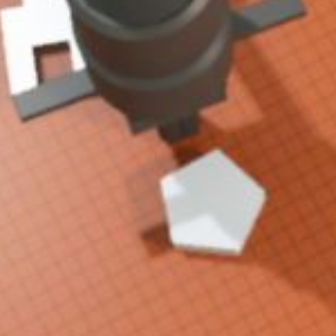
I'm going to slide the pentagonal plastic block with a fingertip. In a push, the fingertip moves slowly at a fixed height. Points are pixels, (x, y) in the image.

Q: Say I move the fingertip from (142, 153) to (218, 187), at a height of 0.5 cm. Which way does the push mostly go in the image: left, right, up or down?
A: right

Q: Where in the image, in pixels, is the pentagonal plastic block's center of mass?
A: (211, 205)

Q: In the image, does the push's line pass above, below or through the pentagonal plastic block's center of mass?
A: Above it

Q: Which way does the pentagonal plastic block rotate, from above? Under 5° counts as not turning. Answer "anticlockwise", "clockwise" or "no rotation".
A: clockwise
